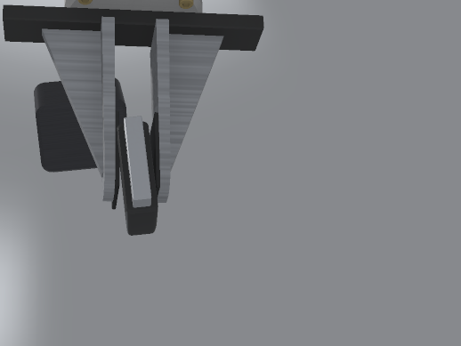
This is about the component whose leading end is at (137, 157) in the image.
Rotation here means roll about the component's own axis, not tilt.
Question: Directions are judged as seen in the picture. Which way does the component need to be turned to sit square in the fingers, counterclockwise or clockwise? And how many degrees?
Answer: clockwise, 5.8°
